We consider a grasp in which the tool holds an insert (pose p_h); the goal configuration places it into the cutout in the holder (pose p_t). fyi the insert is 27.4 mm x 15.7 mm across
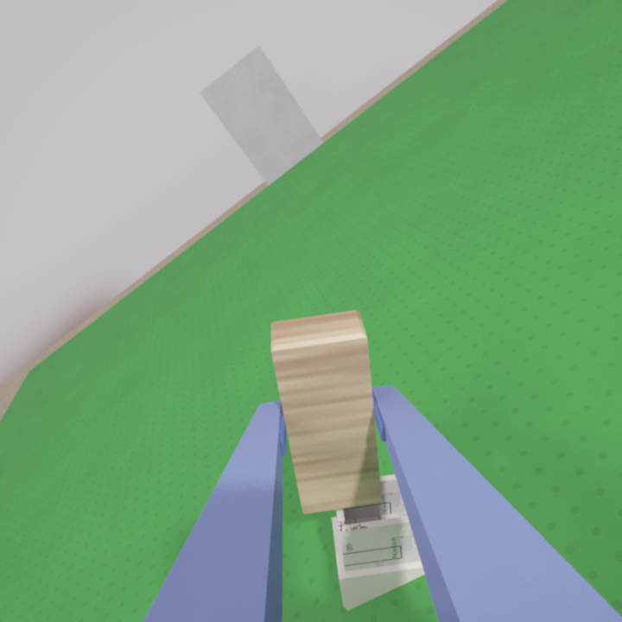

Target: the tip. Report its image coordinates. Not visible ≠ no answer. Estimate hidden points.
(340, 492)
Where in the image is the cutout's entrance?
(381, 499)
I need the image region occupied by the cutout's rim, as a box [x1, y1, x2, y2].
[339, 476, 426, 524]
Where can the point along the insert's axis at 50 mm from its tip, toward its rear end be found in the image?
(324, 379)
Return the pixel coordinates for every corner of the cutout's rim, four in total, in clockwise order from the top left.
(339, 487), (415, 476), (426, 513), (345, 524)
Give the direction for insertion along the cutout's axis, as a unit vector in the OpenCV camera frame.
[0.13, 0.87, 0.47]
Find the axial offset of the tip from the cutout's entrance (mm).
7 mm
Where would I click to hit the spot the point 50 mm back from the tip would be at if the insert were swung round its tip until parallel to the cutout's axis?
(324, 379)
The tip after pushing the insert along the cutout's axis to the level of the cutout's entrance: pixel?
(342, 506)
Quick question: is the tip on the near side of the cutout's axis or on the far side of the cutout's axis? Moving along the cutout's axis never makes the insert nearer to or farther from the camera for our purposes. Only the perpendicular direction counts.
near side
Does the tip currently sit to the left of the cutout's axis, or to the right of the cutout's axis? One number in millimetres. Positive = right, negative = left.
-14
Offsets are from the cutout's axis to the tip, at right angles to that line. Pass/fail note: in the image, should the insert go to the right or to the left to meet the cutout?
To the right
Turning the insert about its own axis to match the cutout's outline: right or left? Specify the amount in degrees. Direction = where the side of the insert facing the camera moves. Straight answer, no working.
0 degrees
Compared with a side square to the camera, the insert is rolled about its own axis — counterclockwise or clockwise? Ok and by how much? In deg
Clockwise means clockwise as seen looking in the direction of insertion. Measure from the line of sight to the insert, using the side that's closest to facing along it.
0 degrees
